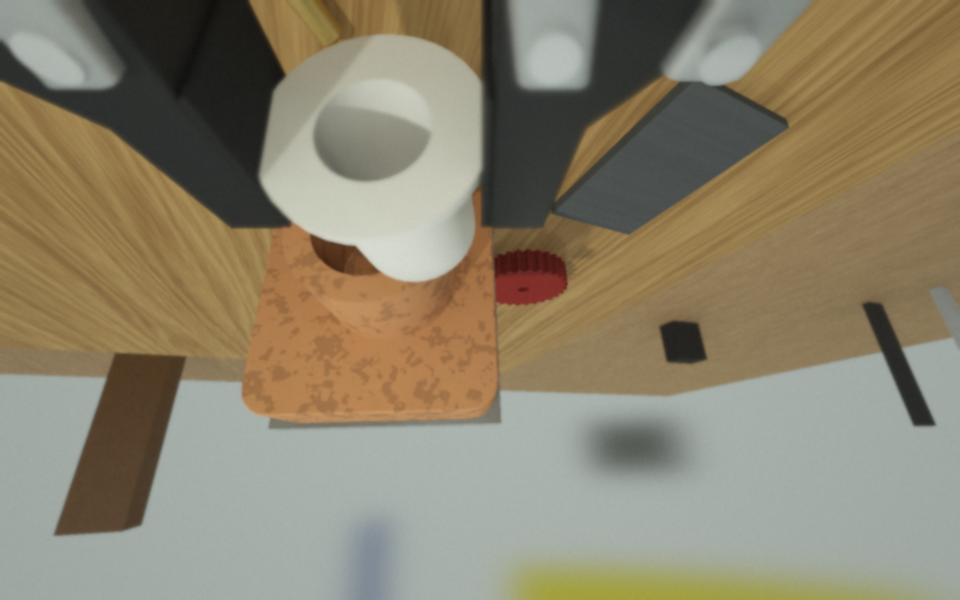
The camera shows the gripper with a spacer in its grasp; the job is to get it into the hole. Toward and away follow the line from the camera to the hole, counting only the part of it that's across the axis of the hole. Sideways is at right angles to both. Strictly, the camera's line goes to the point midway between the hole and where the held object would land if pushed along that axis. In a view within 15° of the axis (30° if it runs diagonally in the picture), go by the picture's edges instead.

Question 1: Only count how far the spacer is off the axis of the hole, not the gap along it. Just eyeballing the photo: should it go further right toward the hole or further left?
It should go further left.
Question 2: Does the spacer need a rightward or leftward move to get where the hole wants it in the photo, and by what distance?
Leftward, 11.1 mm
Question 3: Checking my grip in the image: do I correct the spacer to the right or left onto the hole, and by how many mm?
Left, 11.1 mm
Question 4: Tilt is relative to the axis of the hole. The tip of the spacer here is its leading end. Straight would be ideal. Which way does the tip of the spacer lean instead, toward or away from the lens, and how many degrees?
Away from the lens, 5°
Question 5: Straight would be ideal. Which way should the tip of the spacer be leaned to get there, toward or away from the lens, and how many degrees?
Toward the lens, 5°
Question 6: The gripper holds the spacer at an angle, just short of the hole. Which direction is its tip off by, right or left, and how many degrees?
Right, 5 degrees
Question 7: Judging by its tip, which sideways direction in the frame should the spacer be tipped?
Left
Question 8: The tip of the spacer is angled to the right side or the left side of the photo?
It is angled to the right side.
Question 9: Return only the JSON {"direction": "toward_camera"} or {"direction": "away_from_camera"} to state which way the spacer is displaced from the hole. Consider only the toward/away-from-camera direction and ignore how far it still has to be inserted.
{"direction": "toward_camera"}
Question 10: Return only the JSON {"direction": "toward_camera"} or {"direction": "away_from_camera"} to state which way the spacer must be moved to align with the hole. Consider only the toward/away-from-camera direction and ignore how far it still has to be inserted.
{"direction": "away_from_camera"}
